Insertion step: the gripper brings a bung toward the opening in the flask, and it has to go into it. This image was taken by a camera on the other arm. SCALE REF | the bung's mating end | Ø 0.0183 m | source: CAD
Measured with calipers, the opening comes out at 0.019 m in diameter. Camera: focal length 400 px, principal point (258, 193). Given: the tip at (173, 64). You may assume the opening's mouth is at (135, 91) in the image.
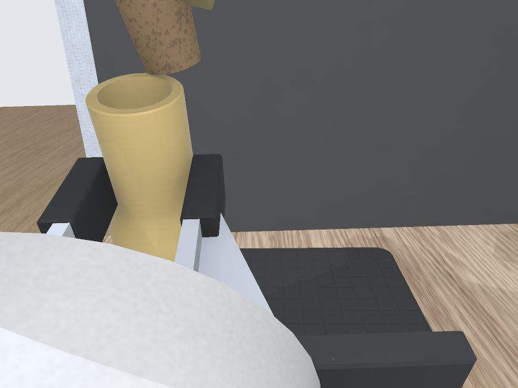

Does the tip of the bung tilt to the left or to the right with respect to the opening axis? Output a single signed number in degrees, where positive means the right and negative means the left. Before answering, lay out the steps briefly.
Tip at (173, 64)
10 mm back along its center line: (162, 27)
If it were straight, that would be at (168, 27)
The difference has a component of 5.7 px to the left
At about 3.77 px/mm, that's 5.7 / 3.77 = 1.5 mm
Its tail end leans asin(1.5 / 10) = 9° that way, so its tip points to the right
Answer: 9
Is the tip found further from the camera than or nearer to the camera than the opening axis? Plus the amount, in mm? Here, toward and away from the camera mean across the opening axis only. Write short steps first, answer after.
Tip at (173, 64), opening at (135, 91)
Gap along the axis ≈ 1.6 mm
Pushed straight in, it lands at (174, 69)
Its miss has a component of 17.4 px further from the camera
Scale that way ≈ 1.5 px/mm
Offset = 17.4 / 1.5 = 11.6 mm
Answer: Further, 11.6 mm
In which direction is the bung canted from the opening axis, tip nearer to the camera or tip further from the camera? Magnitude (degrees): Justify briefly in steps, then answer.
If it were straight, the bung would be seen about 69° from end-on
It's seen about 74° from end-on
Its tail end leans 74 - 69 = 5° further from the camera, so its tip points nearer to the camera
Answer: Nearer, 5 degrees
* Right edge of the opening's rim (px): (171, 87)
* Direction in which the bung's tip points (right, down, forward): [0.18, 0.79, 0.59]
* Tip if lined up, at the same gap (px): (133, 85)
